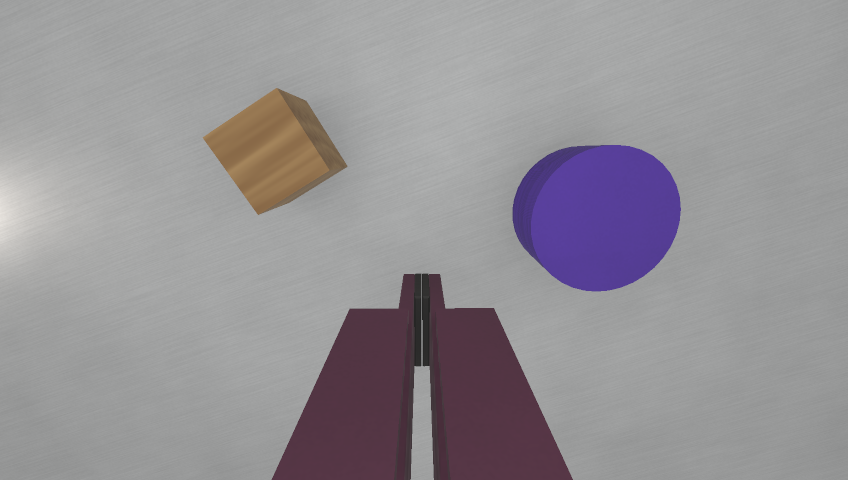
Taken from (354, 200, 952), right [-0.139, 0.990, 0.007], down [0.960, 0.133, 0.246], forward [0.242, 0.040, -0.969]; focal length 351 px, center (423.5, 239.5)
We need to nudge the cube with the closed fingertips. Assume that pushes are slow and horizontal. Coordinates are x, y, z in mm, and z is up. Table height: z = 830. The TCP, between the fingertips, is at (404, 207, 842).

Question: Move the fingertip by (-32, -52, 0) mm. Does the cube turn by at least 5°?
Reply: Yes

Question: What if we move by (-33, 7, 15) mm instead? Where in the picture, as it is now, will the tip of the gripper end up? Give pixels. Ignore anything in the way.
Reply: (465, 219)
